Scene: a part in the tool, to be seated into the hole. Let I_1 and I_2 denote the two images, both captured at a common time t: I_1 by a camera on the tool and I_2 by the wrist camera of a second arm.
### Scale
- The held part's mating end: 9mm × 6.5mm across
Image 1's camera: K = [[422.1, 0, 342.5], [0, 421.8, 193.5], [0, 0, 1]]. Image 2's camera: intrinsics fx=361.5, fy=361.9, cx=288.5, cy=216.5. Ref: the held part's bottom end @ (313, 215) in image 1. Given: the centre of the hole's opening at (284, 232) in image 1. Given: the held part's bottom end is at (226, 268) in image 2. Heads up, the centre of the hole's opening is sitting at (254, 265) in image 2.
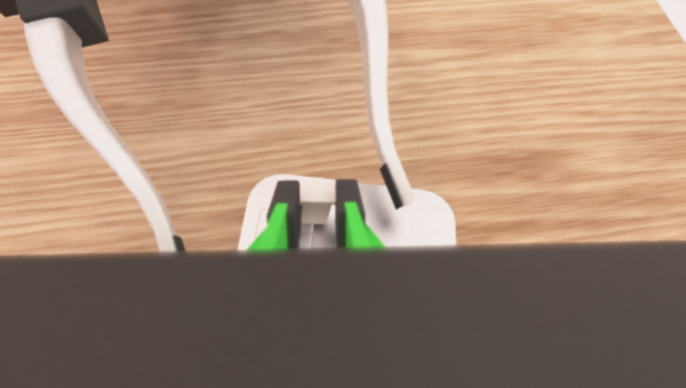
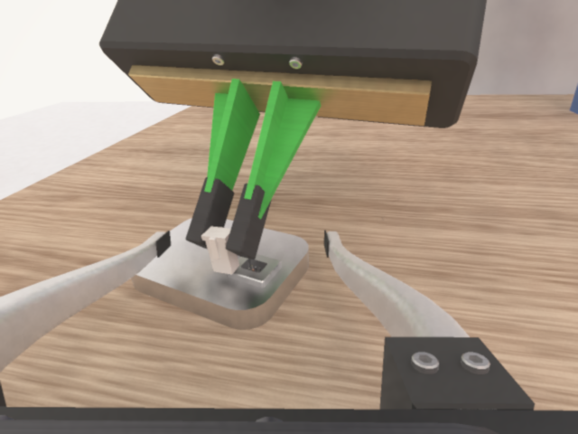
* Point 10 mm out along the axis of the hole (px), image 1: (282, 221)
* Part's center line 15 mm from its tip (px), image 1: (317, 194)
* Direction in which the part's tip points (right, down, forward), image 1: [-0.14, 0.45, 0.88]
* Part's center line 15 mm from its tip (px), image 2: (218, 237)
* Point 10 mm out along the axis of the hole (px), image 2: (251, 245)
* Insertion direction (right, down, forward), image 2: [0.05, 0.87, 0.49]
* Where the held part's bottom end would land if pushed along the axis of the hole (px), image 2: (226, 269)
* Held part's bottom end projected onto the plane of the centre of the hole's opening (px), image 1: (313, 215)
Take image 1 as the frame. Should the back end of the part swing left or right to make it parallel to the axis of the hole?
Left
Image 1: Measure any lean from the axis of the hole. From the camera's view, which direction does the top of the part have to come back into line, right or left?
Left
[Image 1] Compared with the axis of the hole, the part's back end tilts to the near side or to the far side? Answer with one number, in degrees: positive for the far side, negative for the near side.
0.9
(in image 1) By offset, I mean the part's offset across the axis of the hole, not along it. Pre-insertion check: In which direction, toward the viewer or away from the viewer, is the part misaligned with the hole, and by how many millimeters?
Away from the viewer, 5 mm
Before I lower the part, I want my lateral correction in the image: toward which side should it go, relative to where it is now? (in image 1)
The left.
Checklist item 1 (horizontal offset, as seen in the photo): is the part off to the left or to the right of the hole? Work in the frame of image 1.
Right
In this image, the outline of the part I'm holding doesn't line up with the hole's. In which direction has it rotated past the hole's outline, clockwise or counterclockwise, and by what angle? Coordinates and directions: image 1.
Counterclockwise, 7.1°.
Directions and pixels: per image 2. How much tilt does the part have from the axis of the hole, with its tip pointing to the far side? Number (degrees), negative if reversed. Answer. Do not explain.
-1.2
